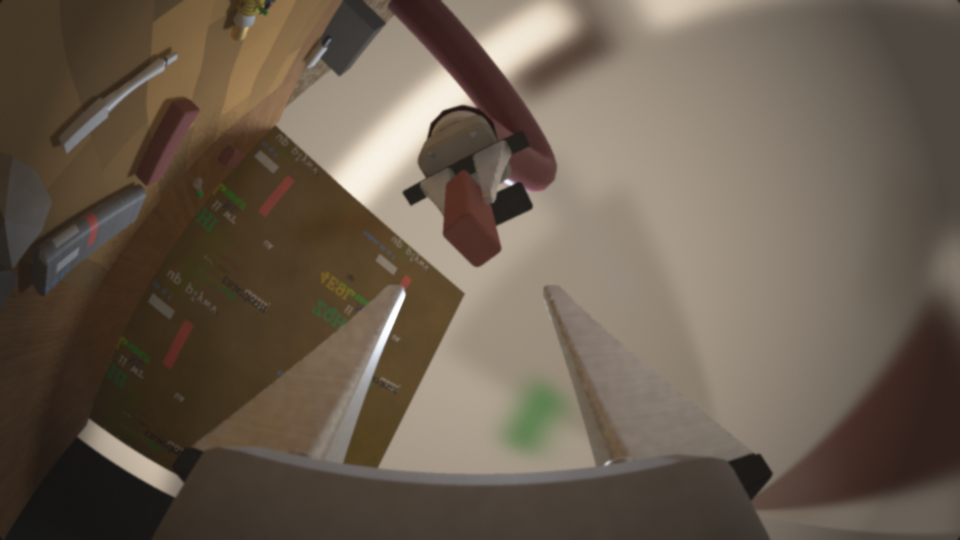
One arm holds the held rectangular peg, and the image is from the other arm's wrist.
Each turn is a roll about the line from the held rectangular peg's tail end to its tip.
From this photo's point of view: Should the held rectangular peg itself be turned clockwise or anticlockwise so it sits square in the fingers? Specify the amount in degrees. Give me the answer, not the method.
clockwise, 13°

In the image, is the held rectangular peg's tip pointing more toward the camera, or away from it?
toward

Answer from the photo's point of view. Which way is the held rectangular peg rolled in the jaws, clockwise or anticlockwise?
anticlockwise
